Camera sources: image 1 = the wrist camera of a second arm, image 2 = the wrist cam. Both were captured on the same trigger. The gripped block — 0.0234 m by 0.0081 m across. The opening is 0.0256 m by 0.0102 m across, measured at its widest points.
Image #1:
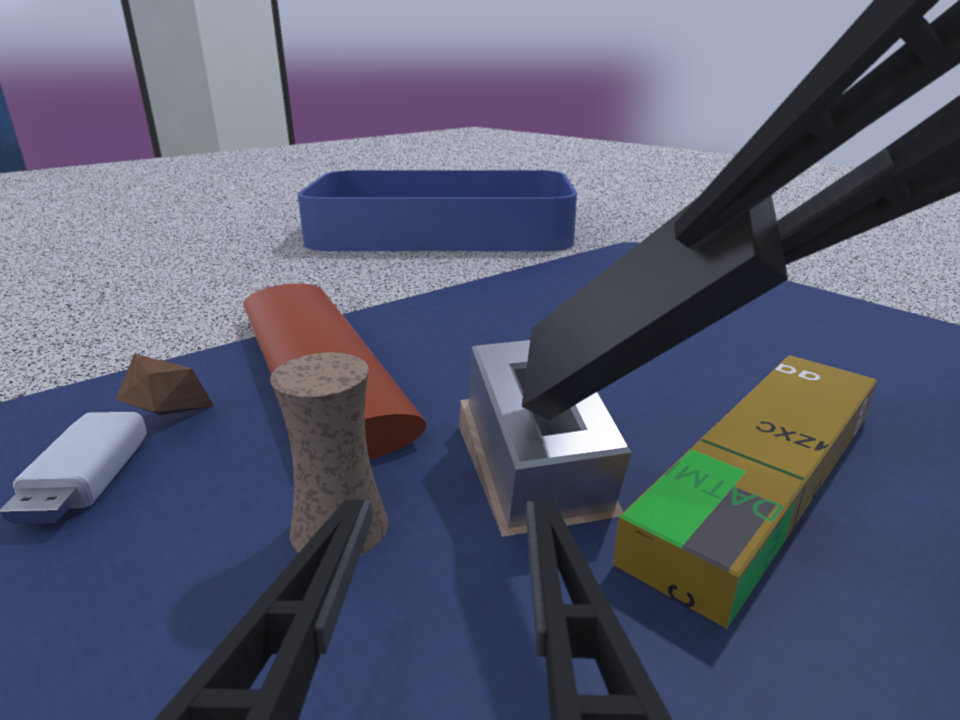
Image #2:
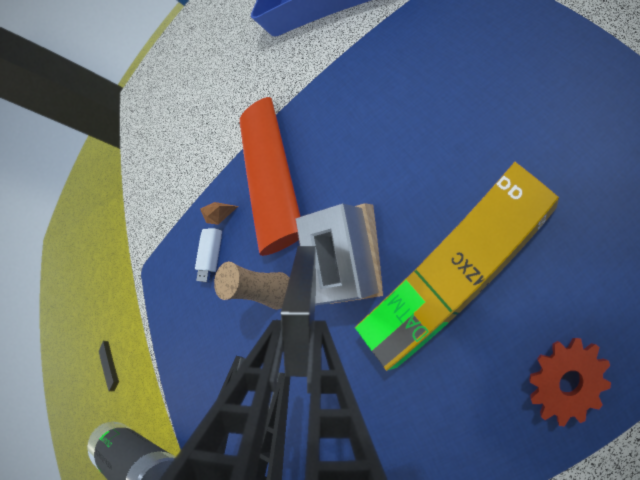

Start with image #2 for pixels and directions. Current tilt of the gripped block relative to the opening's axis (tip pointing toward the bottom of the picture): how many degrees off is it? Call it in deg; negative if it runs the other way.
-20

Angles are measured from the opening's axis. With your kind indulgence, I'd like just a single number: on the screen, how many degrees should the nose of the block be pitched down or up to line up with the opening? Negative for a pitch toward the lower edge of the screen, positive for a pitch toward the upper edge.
-20°

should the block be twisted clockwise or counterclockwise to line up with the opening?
counterclockwise

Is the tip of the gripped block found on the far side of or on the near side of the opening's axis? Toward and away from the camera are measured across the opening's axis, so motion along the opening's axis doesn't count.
far side

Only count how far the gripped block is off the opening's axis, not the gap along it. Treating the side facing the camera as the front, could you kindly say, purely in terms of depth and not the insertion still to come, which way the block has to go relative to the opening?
Toward the front

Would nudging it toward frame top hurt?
No

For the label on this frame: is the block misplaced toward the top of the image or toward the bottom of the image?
Bottom

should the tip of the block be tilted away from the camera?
no
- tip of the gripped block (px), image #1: (539, 373)
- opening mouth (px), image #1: (546, 394)
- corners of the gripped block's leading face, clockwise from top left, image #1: (531, 328), (556, 342), (548, 420), (520, 407)
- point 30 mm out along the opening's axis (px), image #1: (561, 298)
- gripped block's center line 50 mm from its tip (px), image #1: (703, 259)
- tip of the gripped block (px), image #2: (307, 269)
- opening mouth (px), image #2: (325, 259)
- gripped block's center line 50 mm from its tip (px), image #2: (299, 325)
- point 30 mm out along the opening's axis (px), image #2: (288, 261)
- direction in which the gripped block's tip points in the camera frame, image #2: [0.03, -0.30, 0.96]
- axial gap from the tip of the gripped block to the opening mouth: 11 mm
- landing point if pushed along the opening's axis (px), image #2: (319, 268)
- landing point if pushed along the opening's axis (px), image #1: (534, 406)
